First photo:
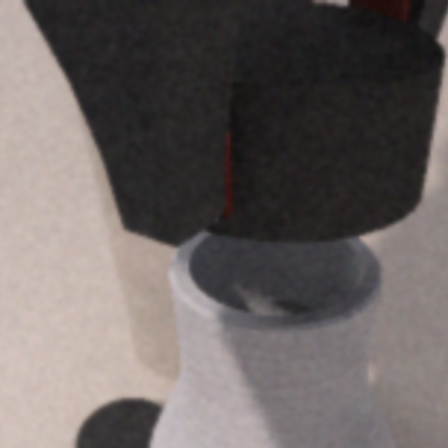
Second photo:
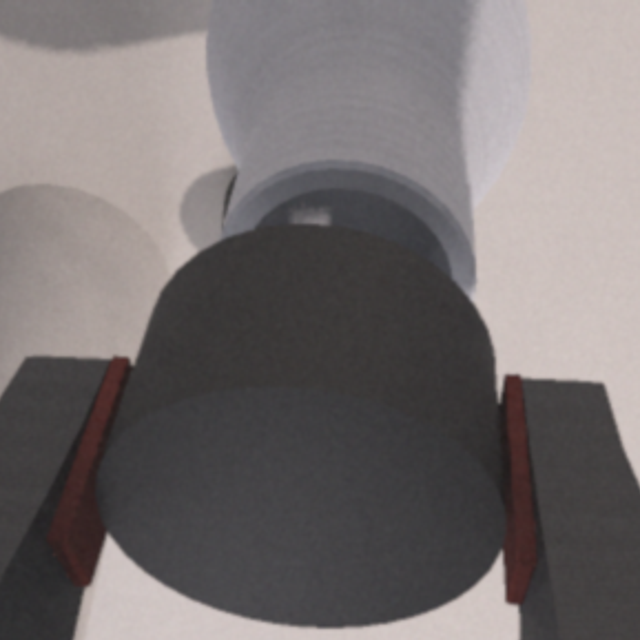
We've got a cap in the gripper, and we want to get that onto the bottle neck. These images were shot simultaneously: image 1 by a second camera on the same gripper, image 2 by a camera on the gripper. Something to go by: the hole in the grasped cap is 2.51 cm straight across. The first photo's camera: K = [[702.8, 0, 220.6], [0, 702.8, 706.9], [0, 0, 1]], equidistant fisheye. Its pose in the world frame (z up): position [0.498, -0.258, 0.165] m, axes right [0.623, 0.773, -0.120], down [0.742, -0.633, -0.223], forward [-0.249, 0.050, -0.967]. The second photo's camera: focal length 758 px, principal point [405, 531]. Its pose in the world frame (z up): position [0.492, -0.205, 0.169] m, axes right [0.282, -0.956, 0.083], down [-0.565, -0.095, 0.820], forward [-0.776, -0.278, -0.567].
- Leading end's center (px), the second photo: [324, 376]
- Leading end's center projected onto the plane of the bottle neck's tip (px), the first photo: [281, 258]
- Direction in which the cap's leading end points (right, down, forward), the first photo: [0.05, 0.30, 0.95]
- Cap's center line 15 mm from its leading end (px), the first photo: [283, 46]
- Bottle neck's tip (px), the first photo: [276, 262]
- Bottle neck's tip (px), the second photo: [347, 288]
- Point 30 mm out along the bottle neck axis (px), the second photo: [317, 553]
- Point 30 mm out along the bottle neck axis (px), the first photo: [276, 21]
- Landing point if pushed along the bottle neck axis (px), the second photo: [335, 288]
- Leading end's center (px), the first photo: [282, 172]
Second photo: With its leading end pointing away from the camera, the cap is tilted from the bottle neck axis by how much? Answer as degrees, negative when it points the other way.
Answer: 0.0
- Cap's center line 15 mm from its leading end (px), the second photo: [306, 518]
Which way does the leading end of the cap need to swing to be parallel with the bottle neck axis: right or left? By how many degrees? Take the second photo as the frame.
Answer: 0.0 degrees
